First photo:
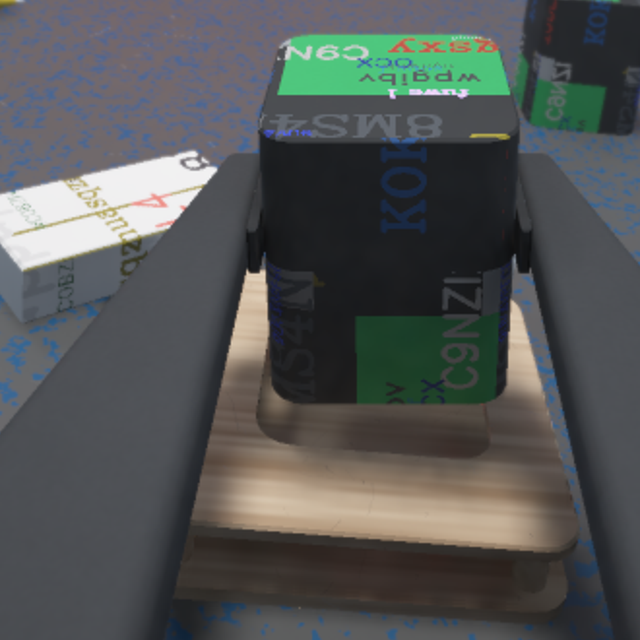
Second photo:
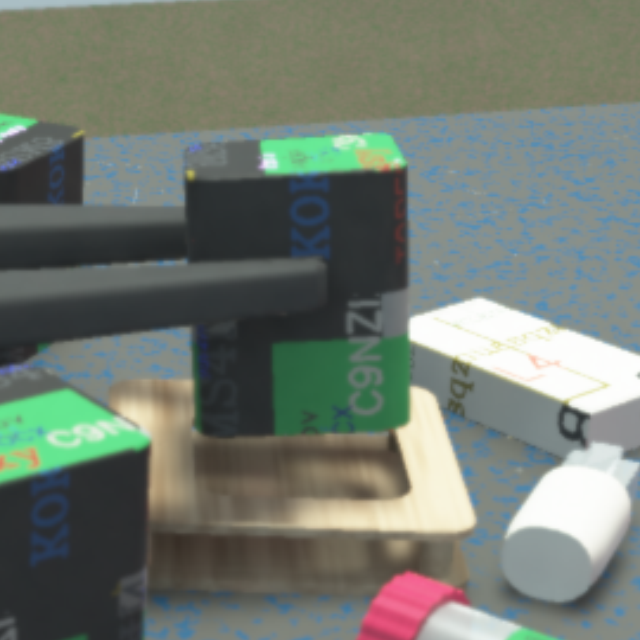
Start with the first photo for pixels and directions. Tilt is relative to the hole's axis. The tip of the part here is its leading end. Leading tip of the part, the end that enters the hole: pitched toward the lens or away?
Away

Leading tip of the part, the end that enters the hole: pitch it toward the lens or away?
Toward the lens

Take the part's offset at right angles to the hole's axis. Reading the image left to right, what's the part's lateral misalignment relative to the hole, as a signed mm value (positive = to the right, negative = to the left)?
+1.4 mm

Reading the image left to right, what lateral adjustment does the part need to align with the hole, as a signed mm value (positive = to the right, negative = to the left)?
-1.4 mm

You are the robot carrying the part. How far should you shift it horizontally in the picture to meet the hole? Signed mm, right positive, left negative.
-1.4 mm

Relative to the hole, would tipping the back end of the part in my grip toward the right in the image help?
Yes

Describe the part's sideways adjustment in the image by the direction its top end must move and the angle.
Right, 7°
